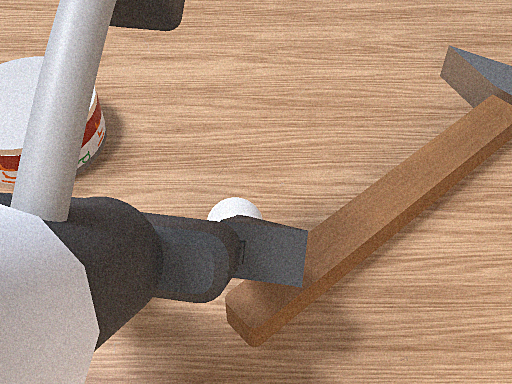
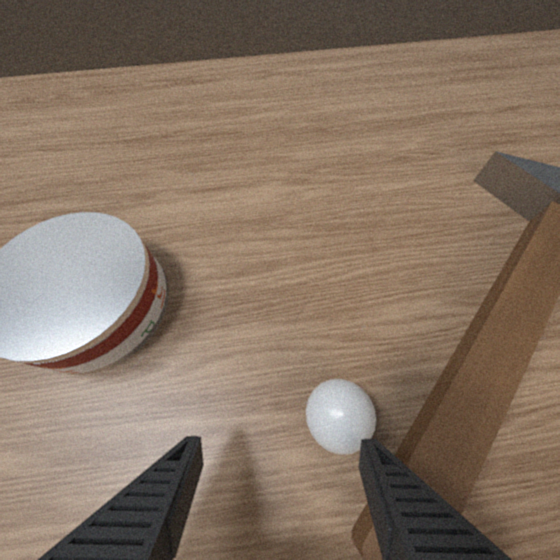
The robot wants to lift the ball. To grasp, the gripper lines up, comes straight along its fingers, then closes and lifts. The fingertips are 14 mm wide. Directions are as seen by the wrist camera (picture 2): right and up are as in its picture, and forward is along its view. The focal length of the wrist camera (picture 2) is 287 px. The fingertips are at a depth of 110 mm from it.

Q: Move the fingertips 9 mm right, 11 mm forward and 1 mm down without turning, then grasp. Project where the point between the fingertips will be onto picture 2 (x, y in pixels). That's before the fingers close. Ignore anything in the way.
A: [301, 439]

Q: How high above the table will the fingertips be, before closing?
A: 23 mm

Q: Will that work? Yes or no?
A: No

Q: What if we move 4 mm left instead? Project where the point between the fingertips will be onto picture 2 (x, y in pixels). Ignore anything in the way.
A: [269, 451]

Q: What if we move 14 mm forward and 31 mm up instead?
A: [280, 361]
